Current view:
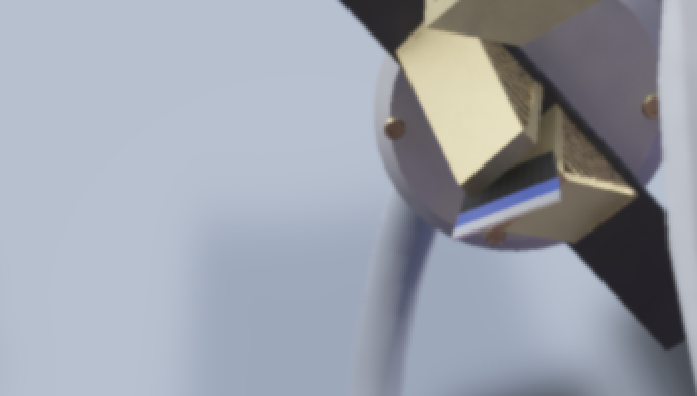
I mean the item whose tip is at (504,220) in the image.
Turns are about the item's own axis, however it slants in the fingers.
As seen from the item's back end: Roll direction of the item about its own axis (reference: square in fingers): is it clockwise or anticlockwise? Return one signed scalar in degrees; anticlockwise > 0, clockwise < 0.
+19.8

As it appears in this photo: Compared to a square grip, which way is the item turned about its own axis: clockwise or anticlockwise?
Clockwise

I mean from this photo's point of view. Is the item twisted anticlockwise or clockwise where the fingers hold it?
Clockwise

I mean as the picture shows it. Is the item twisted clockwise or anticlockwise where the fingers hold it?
Clockwise
